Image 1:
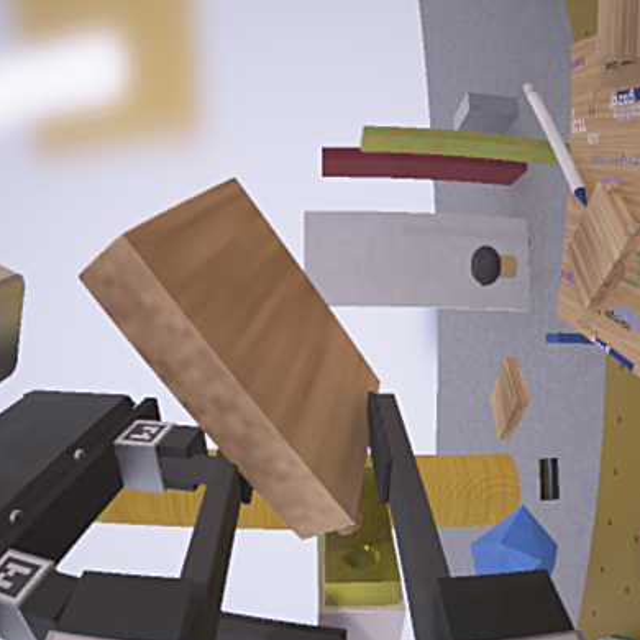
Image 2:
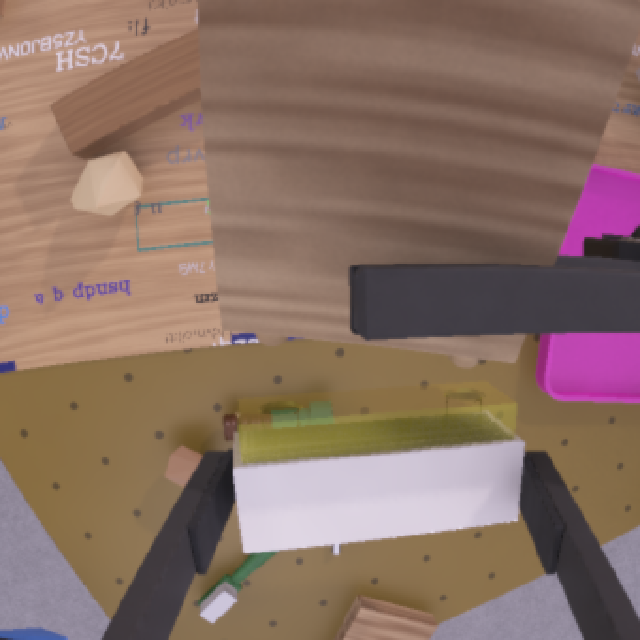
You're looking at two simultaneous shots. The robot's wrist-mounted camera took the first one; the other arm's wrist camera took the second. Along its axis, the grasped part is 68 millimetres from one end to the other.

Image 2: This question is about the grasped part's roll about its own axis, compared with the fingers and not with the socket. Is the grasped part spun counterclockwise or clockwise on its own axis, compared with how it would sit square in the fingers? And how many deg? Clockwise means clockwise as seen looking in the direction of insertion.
Clockwise, 14 degrees
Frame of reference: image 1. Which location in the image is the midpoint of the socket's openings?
(355, 506)
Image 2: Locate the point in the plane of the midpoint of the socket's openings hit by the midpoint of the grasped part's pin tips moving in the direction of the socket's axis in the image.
(368, 398)
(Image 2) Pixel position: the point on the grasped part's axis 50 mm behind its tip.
(406, 78)
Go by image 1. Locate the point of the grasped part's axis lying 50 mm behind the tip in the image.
(225, 289)
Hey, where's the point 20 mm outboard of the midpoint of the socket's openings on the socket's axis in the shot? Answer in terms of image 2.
(373, 290)
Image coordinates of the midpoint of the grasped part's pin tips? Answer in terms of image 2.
(368, 346)
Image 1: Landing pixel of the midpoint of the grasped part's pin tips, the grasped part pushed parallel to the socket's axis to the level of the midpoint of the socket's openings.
(360, 504)
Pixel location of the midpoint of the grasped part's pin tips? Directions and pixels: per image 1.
(362, 469)
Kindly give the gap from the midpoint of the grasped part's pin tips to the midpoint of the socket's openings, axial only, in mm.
9.7 mm
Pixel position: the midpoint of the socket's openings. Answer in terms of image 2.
(375, 400)
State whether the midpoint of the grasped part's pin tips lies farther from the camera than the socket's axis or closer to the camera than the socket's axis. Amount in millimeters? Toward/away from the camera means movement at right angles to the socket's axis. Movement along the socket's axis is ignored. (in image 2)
Farther, 1.1 mm
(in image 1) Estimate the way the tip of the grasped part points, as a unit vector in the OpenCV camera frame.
[0.57, 0.75, 0.34]
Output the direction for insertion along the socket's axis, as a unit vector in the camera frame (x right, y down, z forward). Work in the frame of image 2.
[0.01, 0.93, 0.38]
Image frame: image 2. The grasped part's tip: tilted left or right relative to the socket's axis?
Left
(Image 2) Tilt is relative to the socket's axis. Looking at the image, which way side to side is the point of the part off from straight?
Left
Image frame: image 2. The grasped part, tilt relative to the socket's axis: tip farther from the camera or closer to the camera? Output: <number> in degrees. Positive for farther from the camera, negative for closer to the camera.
34
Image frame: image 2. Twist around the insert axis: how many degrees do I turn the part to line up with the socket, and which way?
14°, counterclockwise
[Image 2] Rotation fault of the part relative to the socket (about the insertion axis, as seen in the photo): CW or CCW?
CW
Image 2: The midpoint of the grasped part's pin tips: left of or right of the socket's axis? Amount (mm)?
Left, 1.1 mm
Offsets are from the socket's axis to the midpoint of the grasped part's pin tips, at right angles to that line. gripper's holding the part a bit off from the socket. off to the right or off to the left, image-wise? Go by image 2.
to the left
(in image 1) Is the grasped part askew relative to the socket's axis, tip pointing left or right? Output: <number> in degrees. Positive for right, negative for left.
34
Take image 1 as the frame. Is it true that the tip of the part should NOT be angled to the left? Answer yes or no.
no
